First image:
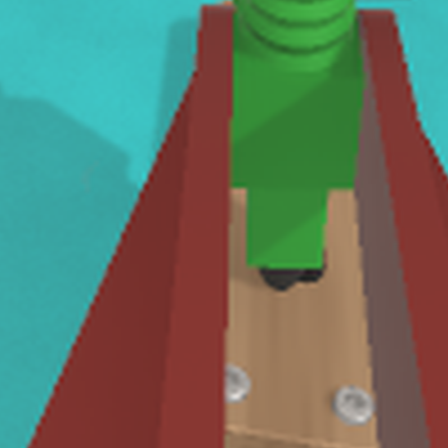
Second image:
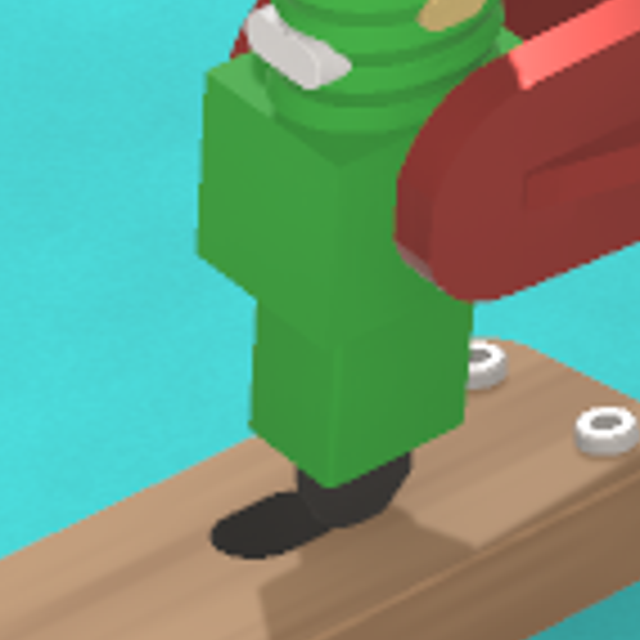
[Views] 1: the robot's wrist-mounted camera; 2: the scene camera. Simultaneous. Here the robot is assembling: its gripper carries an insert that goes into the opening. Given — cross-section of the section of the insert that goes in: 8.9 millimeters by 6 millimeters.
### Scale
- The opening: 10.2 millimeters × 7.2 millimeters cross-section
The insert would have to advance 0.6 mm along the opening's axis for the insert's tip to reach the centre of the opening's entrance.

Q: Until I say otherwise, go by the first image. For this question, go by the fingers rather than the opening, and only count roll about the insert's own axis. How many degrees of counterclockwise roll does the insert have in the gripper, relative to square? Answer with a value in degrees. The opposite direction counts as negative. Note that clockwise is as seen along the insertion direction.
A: 0

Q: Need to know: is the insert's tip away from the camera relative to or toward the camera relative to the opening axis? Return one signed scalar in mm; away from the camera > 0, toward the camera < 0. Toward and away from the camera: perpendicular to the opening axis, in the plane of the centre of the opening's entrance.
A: -5.2

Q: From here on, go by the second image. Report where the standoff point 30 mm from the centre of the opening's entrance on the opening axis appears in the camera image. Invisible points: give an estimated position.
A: [234, 143]

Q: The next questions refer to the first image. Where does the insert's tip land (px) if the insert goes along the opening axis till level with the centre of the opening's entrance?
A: [278, 276]

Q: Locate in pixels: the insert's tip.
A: [280, 273]

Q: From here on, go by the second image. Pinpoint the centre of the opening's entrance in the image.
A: [277, 524]

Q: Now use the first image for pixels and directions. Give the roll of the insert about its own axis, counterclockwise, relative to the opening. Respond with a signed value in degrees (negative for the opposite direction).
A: 1

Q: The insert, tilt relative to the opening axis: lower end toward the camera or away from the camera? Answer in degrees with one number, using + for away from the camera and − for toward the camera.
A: 4

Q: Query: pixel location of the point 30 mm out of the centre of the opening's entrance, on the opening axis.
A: [365, 66]

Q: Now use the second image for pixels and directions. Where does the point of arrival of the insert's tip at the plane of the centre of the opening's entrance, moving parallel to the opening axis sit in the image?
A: [351, 511]

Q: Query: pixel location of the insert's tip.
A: [350, 504]

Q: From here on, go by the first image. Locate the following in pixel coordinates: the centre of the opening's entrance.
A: [298, 254]

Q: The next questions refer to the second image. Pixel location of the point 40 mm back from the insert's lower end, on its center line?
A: [386, 32]

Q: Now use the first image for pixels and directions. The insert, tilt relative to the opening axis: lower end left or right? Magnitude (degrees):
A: right, 11 degrees

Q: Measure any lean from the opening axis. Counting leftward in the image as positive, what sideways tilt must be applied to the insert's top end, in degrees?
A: -11°

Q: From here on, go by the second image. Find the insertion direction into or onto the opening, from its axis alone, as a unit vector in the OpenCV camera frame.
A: [0.08, 0.81, 0.58]

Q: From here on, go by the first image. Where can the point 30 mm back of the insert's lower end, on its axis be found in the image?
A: [292, 77]

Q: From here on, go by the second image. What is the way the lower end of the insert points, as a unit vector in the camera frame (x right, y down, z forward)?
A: [-0.06, 0.71, 0.70]

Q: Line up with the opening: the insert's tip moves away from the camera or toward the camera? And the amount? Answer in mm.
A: toward, 0.7 mm

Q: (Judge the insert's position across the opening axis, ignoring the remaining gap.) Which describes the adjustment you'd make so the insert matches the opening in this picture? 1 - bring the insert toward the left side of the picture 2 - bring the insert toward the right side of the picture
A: 1
